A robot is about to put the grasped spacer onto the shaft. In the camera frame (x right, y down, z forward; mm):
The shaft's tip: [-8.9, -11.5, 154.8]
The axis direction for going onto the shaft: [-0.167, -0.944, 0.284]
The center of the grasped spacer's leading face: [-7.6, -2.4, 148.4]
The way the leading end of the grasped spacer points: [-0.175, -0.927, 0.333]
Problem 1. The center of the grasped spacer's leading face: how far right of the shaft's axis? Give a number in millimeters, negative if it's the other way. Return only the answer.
-0.5
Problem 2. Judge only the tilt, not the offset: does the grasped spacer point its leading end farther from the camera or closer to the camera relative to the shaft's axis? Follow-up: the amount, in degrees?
Farther, 3°
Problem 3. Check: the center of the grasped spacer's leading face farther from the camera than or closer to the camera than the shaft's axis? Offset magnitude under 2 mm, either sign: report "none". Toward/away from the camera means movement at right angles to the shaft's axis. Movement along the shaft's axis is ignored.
Closer
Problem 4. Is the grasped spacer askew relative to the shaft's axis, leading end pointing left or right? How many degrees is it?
Left, 1°
